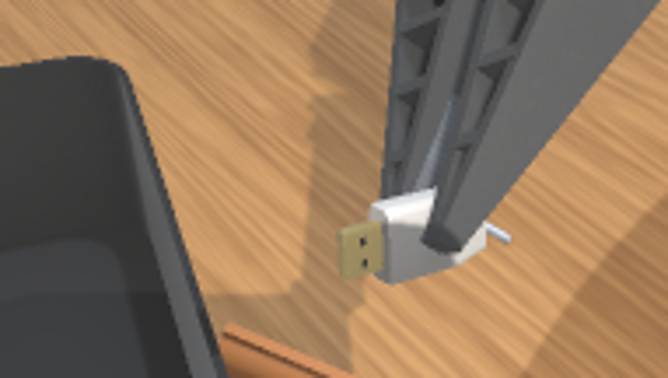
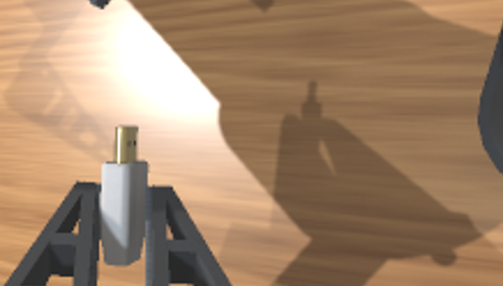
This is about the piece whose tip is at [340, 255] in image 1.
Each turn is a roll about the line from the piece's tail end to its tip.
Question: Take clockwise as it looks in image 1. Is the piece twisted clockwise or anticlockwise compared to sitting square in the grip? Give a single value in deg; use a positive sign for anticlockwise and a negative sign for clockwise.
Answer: -20

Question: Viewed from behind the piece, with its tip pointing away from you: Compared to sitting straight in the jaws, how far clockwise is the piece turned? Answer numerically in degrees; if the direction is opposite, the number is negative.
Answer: -20
